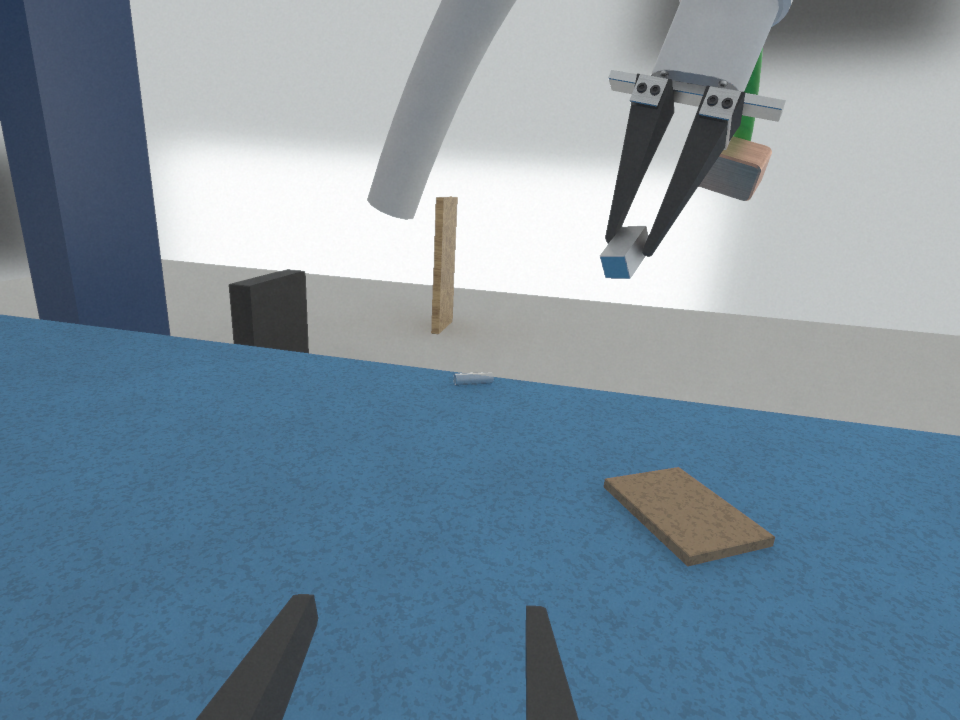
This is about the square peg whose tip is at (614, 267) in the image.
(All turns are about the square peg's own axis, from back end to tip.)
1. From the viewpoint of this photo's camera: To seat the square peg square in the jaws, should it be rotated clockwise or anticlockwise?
Clockwise
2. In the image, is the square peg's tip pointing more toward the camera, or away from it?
Toward
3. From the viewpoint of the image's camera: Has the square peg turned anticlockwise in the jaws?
Yes
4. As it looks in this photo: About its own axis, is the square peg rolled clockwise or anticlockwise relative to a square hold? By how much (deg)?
Anticlockwise, 22°
